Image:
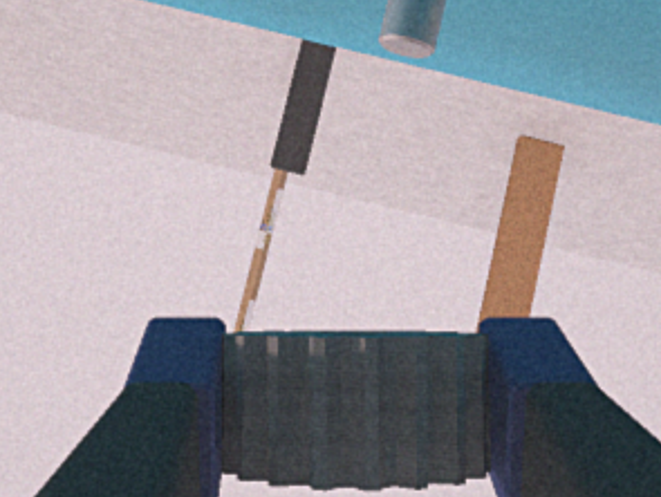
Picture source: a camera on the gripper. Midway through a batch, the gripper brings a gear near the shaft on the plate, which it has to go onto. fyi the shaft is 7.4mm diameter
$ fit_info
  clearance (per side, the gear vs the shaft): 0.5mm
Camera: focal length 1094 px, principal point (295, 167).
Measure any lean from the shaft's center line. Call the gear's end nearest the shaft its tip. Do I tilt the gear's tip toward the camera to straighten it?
No.
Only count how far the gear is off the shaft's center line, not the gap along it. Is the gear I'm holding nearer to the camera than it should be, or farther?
It's nearer than it should be.
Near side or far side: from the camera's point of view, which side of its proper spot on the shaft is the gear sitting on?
Near side
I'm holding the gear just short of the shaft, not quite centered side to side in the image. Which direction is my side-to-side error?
Rightward.
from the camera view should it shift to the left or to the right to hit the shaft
to the left
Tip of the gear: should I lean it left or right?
Right.
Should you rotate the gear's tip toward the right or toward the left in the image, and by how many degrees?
Toward the right, 14°
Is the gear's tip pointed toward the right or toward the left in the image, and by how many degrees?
Toward the left, 14°
